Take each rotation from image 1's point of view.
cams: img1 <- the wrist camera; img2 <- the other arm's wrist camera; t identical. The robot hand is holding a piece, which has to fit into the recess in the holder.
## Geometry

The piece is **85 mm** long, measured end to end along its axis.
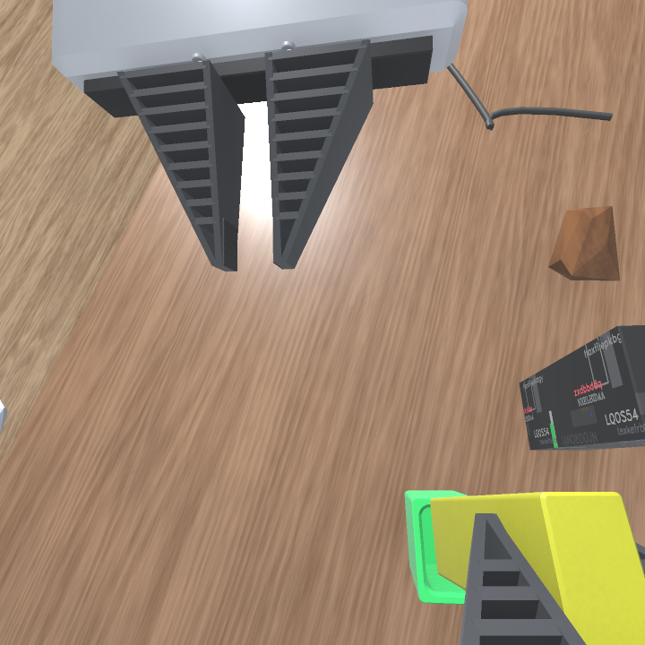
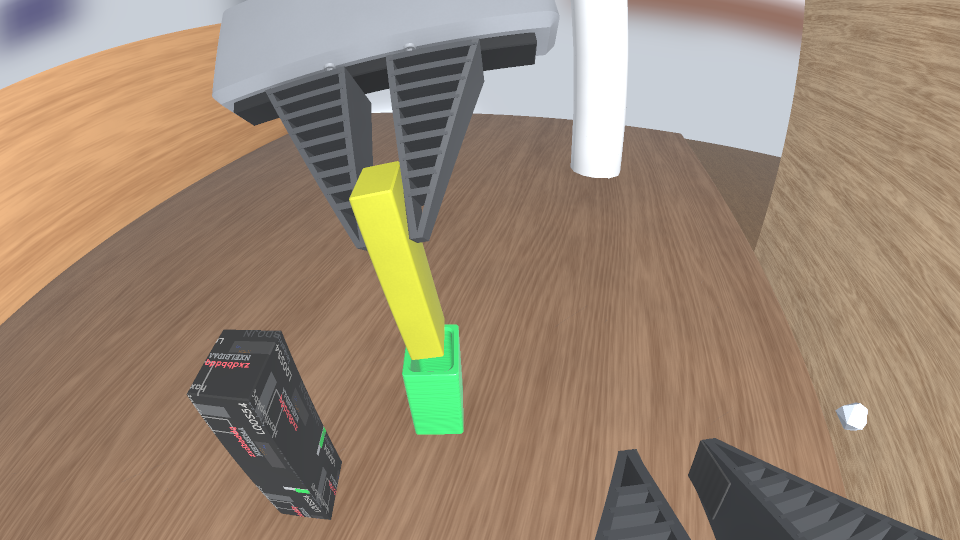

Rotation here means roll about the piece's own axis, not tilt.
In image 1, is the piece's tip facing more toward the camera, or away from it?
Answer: Away

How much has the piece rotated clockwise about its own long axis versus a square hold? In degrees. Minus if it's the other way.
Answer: 0

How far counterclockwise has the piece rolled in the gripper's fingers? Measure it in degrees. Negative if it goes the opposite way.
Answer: 0
